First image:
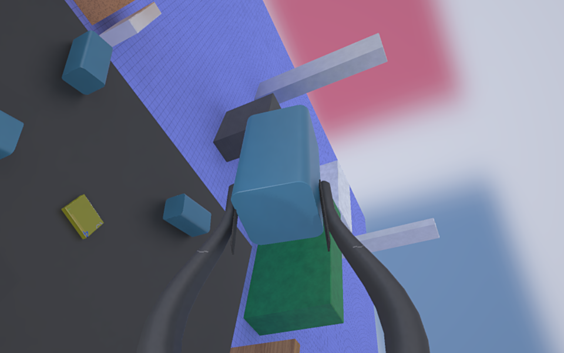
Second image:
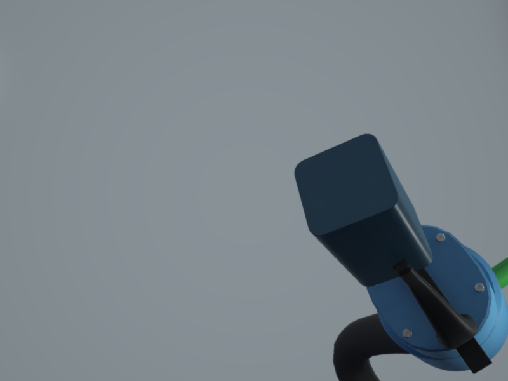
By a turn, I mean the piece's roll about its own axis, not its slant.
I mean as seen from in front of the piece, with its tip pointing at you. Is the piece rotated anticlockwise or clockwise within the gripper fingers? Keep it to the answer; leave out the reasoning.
clockwise
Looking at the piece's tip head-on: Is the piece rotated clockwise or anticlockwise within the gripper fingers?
clockwise
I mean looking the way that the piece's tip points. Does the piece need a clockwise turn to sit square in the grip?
yes
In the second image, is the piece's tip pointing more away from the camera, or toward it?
toward
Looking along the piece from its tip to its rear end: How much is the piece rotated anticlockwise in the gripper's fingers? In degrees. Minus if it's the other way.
-14.1
